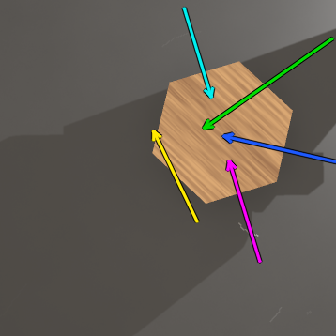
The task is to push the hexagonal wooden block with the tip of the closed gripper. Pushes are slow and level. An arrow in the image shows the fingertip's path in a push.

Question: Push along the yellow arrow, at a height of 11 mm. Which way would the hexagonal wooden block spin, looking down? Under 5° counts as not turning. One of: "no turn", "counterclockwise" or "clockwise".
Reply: clockwise
